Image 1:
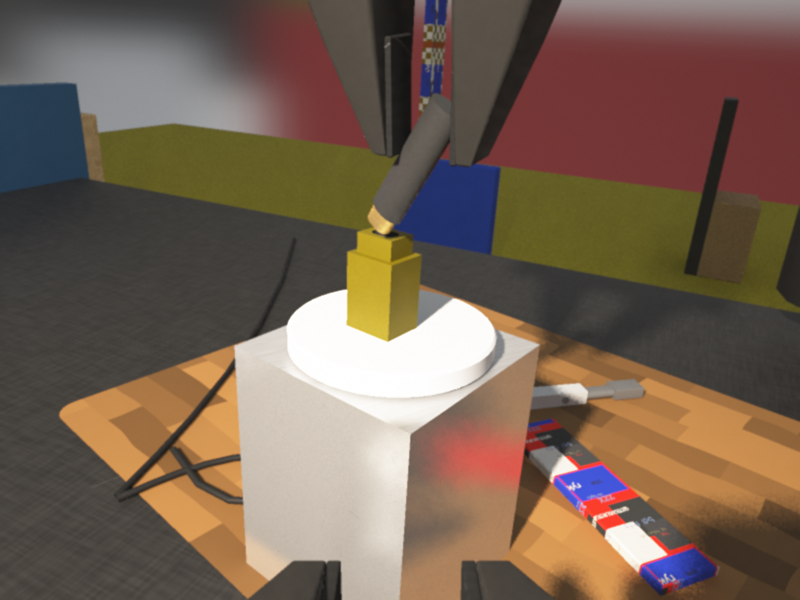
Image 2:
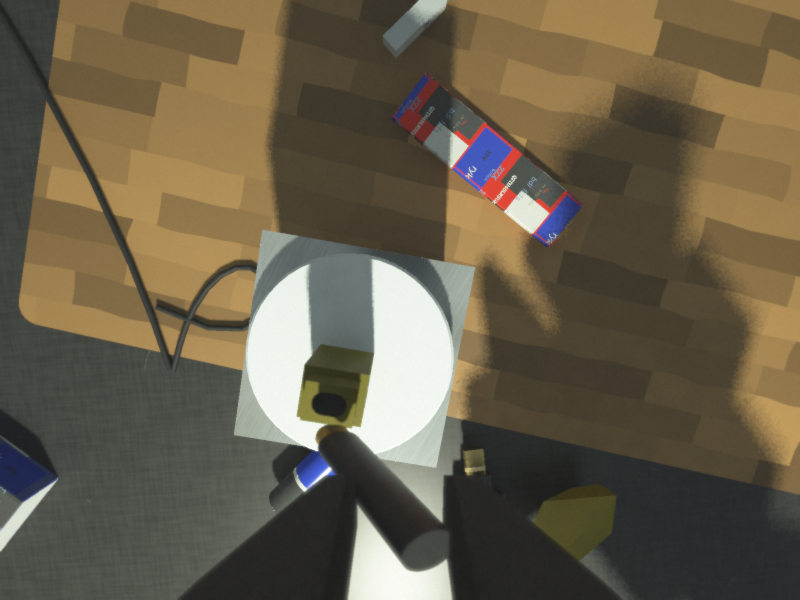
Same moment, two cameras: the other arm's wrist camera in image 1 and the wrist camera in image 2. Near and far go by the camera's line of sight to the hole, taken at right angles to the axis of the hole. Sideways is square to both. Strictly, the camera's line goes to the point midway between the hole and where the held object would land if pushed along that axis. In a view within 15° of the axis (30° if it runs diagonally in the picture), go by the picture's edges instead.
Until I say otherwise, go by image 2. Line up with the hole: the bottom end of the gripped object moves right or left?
Left
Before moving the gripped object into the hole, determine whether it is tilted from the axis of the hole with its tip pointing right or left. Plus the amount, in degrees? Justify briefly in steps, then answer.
Tip at [330, 434]
30 mm back along its center line: [397, 512]
If it were straight, that would be at [302, 513]
The difference has a component of 90.7 px right
At about 5.9 px/mm, that's 90.7 / 5.9 = 15.4 mm
Its tail end leans asin(15.4 / 30) = 31° that way, so its tip points left
Answer: 31° left
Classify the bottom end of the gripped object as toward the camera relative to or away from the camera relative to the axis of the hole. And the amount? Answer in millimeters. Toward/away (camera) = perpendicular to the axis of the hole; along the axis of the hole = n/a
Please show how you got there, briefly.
Image 2: tip at [330, 434], hole at [329, 404]
Image 1: tip at [378, 224], hole at [385, 233]
Let g be the gap along the axis, d the offset away from image 2's camera, and s the offset to the right in image 2
s ≈ 3.0 mm
In image 2 it looks 6.1 mm out along the axis: 0.37 g + 0.93 d - 0.03 s = 6.1
In image 1 it looks 2.4 mm out along the axis: 0.96 g - 0.18 d - 0.22 s = 2.4
Solving: g = 4.1 mm, d = 5.0 mm
Answer: 5.0 mm away
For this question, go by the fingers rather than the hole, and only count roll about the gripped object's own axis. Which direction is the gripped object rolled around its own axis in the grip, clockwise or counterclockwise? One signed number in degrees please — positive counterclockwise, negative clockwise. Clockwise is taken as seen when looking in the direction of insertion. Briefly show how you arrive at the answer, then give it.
Across its tip, its midline runs from [328, 445] to [333, 424]
Square in the fingers, that would run from [331, 444] to [330, 425]
So it's rolled about 17° clockwise
Answer: -17
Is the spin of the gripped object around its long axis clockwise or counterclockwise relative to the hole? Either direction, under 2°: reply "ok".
Clockwise
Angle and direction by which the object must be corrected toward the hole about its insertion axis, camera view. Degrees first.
5° counterclockwise
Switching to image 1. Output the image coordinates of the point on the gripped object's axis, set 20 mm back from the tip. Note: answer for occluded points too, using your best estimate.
[411, 169]
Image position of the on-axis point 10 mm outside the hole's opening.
[386, 199]
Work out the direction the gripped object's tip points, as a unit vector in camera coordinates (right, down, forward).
[-0.45, 0.64, 0.62]
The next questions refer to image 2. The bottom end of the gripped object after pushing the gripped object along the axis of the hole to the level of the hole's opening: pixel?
[333, 427]
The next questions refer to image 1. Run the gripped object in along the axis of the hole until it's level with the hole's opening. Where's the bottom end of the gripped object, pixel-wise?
[378, 238]
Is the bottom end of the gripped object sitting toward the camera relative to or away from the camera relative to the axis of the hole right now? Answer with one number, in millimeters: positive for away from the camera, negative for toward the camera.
-5.5
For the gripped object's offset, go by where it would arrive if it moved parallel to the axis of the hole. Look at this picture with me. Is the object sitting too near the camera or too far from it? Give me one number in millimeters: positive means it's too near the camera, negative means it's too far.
+5.5 mm
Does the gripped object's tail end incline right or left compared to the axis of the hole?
Right
